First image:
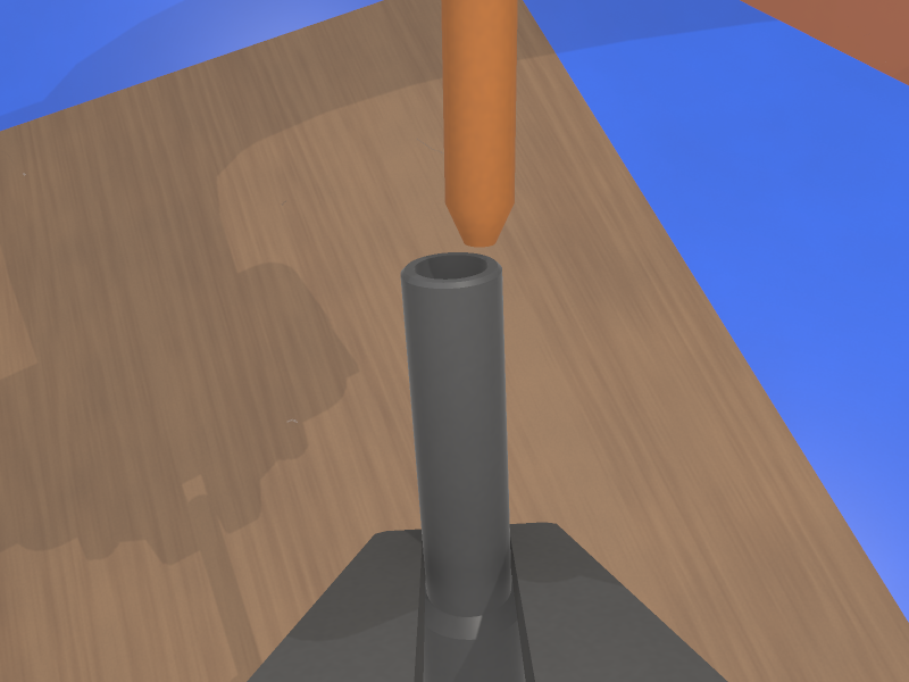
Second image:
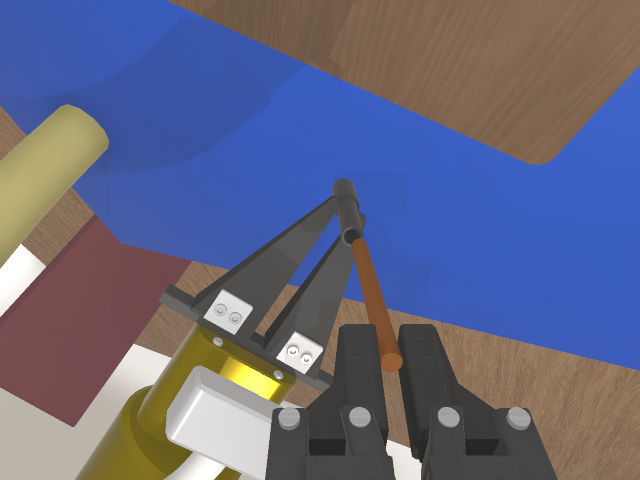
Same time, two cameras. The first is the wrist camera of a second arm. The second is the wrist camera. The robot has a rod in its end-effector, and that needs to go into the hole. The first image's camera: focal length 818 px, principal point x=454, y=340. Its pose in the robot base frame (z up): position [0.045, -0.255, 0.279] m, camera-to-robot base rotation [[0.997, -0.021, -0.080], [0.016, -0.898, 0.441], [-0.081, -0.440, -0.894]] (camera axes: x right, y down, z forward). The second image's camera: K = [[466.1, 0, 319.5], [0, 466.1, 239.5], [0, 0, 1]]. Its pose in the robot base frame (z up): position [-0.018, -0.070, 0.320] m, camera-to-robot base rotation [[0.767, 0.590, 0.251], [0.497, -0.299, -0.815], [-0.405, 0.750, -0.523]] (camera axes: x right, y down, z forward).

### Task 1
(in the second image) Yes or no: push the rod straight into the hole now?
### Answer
No. Shift the rod 0.20 cm left and 0.19 cm closer to the camera. Then push it straight in.
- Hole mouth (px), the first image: x=451, y=266
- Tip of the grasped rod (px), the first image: x=479, y=242
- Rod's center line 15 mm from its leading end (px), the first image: x=479, y=66
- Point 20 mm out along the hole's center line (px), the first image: x=437, y=30
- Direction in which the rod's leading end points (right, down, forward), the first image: [0.01, 0.91, 0.41]
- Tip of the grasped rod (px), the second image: x=358, y=241
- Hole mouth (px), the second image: x=352, y=236
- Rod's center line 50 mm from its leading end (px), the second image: x=376, y=309
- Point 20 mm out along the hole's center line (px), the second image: x=356, y=257
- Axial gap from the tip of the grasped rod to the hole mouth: 0.21 cm
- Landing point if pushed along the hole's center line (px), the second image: x=357, y=240
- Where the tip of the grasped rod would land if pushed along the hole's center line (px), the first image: x=480, y=264
